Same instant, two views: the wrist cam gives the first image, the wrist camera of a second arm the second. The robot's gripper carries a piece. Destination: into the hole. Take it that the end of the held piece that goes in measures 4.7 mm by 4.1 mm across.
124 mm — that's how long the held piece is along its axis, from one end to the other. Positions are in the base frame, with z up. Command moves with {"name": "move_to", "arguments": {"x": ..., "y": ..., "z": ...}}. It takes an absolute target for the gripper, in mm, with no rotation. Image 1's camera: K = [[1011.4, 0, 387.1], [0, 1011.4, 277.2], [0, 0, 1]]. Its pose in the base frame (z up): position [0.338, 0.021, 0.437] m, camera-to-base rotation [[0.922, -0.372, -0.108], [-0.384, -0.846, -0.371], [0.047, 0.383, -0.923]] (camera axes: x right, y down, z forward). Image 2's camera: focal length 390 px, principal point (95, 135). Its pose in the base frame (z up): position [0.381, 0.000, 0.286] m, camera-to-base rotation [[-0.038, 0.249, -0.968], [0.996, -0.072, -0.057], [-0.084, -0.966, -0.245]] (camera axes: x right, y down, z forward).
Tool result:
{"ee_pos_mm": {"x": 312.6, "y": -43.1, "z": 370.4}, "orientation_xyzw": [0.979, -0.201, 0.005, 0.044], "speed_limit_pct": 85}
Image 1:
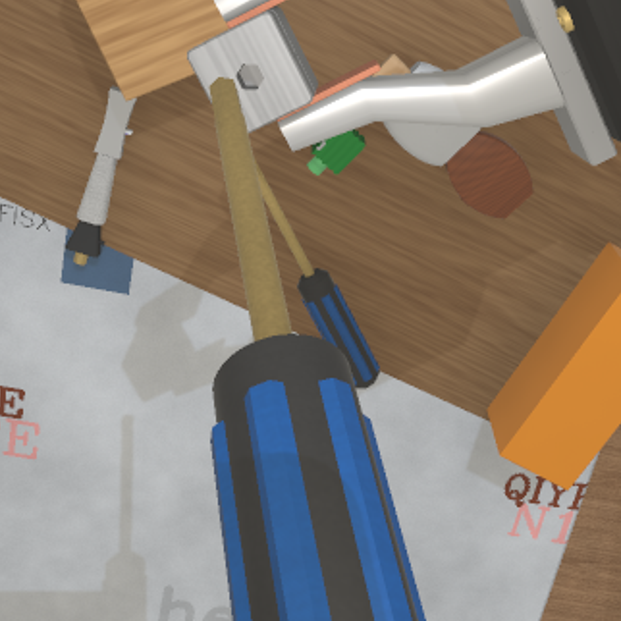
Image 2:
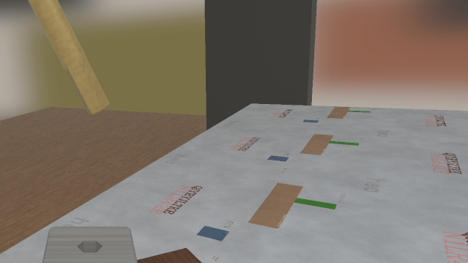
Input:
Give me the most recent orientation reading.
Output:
[0.979, -0.201, 0.005, 0.044]
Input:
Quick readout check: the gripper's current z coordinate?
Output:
370.4
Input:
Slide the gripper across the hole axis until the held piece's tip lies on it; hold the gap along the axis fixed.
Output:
{"name": "move_to", "arguments": {"x": 312.9, "y": -45.0, "z": 370.6}}
